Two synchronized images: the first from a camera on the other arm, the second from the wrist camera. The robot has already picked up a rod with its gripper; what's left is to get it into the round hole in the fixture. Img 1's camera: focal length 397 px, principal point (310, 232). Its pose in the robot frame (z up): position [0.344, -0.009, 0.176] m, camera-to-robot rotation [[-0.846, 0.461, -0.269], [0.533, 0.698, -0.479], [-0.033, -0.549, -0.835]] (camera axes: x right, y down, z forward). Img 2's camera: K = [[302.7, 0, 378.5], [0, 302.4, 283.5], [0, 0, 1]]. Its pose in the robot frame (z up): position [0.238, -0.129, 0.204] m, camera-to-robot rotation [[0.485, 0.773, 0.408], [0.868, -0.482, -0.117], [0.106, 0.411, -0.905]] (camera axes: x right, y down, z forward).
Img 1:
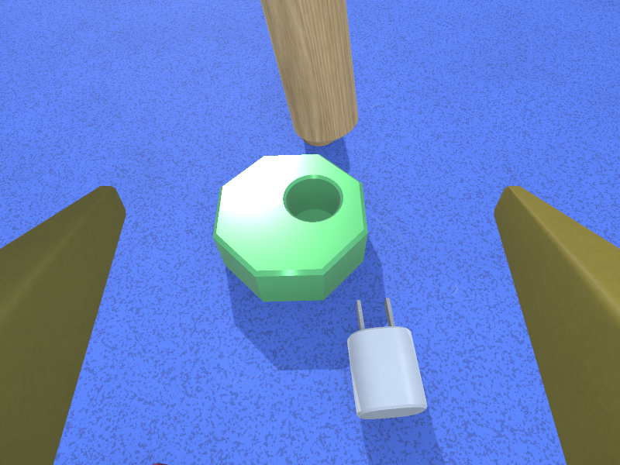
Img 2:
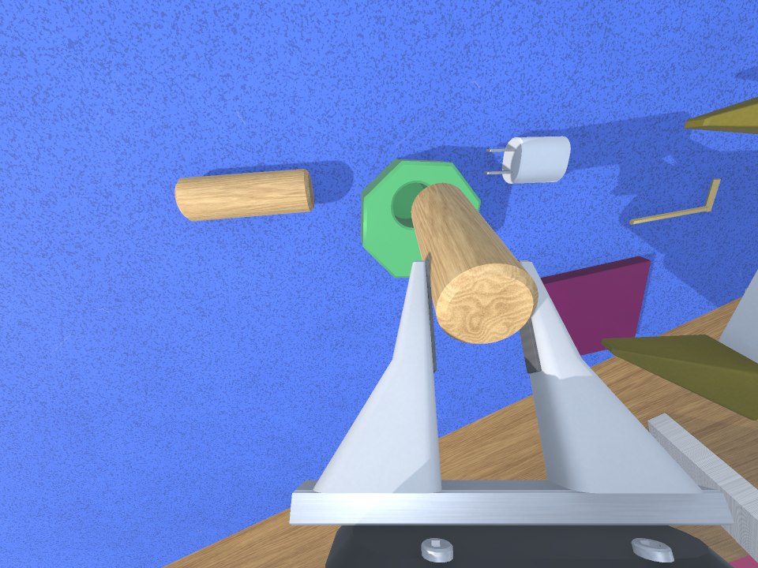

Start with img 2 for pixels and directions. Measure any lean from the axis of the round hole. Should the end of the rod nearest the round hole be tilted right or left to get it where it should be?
left

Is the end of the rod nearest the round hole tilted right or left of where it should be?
right

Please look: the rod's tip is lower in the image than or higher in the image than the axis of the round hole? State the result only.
Higher

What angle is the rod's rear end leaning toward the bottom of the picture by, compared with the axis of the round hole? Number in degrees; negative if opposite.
8
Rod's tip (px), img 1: (326, 125)
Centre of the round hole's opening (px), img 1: (313, 197)
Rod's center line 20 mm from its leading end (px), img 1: (317, 76)
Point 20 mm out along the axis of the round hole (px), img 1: (311, 168)
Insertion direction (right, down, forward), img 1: [0.03, 0.55, 0.84]
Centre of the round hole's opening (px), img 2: (415, 206)
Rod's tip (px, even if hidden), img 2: (438, 209)
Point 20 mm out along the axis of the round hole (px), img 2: (423, 213)
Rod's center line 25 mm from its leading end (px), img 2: (449, 232)
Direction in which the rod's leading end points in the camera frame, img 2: [0.00, -0.54, 0.84]
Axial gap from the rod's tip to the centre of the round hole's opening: 44.1 mm
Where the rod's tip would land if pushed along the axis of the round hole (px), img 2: (416, 195)
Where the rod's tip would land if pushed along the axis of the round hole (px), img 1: (326, 197)
